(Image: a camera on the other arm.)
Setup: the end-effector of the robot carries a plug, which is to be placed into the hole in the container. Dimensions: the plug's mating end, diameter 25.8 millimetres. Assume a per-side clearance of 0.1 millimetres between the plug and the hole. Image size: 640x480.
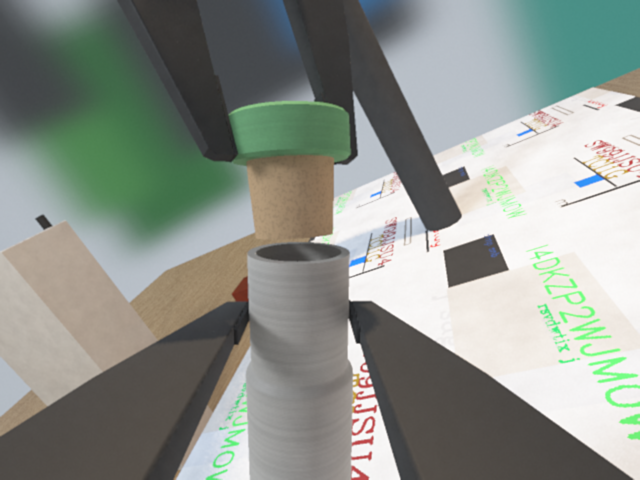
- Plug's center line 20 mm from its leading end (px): (290, 169)
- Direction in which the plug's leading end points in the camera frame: [0.05, 0.99, 0.10]
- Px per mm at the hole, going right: 3.3
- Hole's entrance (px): (298, 251)
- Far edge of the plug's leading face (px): (294, 232)
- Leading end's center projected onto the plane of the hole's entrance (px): (294, 250)
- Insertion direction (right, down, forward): [0.00, 0.98, 0.18]
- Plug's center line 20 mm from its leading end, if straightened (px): (294, 169)
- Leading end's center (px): (294, 235)

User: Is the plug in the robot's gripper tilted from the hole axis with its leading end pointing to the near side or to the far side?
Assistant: Near side

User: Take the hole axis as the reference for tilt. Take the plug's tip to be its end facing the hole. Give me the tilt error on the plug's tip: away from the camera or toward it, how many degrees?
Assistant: Toward the camera, 5°
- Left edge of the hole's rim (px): (256, 251)
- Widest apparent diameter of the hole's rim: 86 px
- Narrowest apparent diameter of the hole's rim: 18 px
